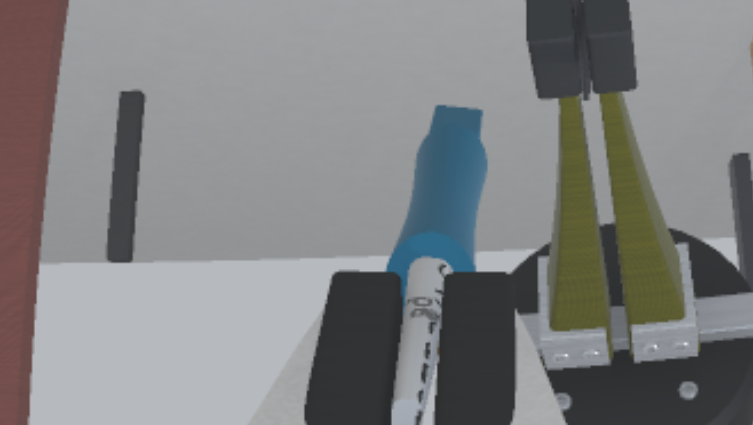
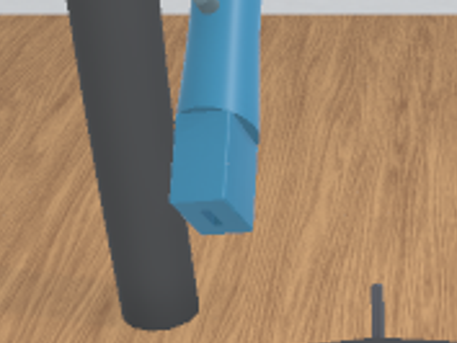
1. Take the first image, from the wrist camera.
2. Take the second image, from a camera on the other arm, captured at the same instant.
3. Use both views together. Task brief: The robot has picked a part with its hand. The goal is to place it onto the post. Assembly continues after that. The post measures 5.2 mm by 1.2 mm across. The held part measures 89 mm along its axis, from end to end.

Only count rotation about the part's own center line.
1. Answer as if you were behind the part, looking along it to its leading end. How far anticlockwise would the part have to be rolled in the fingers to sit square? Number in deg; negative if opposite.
5.8
